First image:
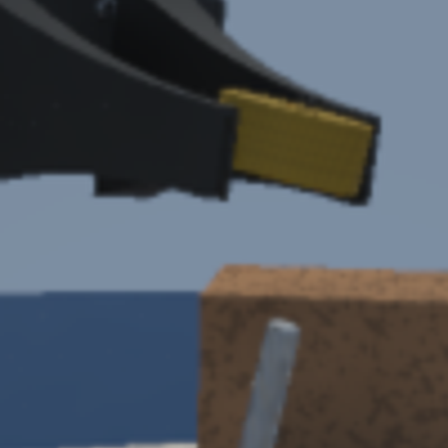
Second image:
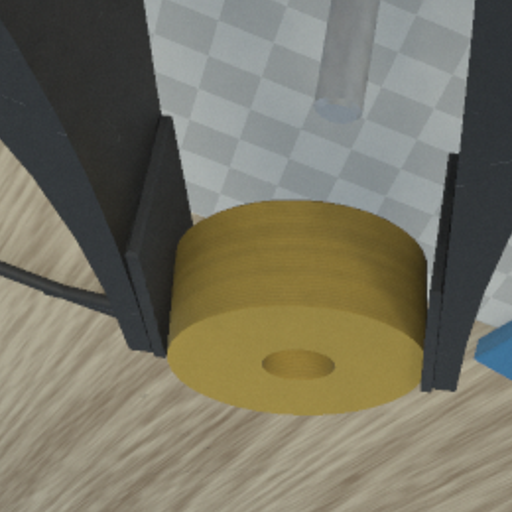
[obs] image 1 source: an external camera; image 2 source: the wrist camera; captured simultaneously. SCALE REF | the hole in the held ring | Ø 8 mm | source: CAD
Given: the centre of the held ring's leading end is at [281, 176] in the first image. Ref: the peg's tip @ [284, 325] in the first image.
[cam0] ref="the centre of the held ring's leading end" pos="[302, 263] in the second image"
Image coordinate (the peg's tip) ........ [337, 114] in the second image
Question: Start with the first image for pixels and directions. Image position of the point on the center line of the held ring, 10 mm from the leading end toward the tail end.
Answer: [294, 122]
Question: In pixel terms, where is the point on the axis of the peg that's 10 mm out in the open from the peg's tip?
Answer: [296, 273]
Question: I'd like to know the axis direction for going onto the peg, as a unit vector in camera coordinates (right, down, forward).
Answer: [-0.22, 0.90, 0.37]
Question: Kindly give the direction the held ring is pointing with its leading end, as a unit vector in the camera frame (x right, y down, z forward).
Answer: [-0.25, 0.95, 0.20]
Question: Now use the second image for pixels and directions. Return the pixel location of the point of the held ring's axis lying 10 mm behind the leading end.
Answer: [299, 343]
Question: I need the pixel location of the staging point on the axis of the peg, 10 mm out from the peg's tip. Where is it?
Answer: [325, 186]
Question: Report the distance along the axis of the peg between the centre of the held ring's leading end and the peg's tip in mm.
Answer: 24.8 mm
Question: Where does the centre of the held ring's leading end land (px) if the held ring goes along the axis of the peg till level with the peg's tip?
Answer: [334, 70]
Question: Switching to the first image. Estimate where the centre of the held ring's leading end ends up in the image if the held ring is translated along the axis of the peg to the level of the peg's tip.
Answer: [252, 304]
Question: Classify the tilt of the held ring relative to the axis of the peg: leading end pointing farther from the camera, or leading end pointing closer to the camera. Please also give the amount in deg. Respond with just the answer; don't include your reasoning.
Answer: 10° closer
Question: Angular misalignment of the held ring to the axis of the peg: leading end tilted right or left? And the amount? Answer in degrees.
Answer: 1° left
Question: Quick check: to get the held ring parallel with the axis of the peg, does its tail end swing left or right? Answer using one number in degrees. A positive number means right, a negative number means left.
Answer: -1
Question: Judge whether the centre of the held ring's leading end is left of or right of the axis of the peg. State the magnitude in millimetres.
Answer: 6.6 mm left
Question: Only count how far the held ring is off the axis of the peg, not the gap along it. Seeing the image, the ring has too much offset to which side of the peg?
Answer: The left
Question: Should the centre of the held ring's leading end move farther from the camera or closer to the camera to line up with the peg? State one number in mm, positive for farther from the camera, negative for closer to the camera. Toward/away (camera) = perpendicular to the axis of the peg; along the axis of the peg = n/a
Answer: -8.5
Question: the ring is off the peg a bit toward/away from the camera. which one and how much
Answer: away, 8.5 mm
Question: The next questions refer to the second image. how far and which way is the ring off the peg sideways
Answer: 1.2 mm left
